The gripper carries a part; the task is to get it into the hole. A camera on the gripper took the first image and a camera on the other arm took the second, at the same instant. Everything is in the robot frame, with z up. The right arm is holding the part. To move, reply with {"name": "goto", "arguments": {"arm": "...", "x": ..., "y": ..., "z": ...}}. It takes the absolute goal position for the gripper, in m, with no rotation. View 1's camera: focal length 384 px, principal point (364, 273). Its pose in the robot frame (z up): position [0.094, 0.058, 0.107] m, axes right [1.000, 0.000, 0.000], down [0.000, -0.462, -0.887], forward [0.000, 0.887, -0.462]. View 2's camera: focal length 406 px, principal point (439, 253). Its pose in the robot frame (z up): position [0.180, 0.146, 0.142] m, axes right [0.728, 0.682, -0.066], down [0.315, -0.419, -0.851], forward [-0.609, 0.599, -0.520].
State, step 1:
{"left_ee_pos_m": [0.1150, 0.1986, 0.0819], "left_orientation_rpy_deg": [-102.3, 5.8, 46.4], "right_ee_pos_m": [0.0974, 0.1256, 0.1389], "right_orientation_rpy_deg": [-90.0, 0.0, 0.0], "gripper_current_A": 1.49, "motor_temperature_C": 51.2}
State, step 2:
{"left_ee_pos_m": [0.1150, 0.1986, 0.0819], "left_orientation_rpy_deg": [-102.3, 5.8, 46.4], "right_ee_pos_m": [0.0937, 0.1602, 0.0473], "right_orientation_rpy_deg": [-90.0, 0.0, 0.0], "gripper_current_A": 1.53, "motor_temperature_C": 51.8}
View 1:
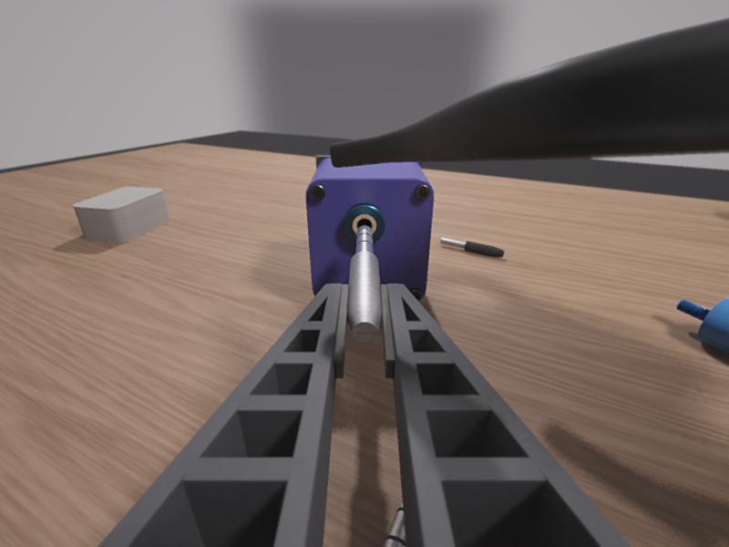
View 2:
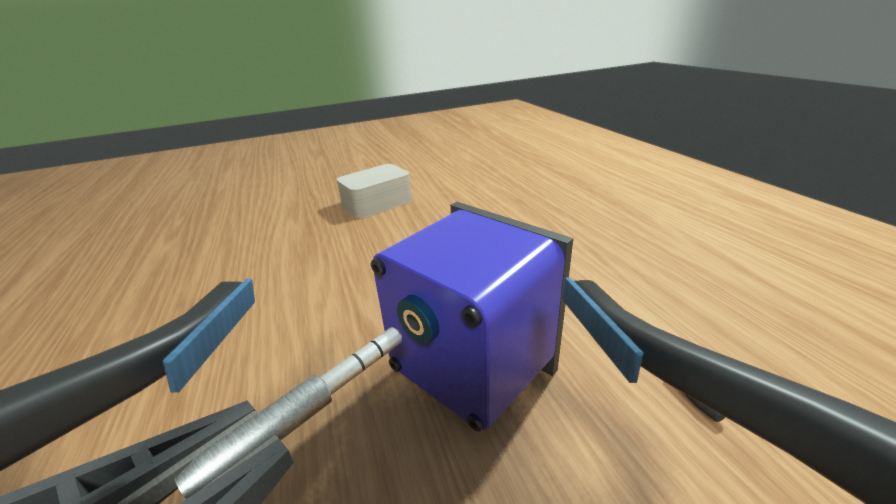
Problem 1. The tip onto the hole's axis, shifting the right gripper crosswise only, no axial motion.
{"name": "goto", "arguments": {"arm": "right", "x": 0.0937, "y": 0.1602, "z": 0.0473}}
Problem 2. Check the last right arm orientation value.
[-90.0, 0.0, 0.0]
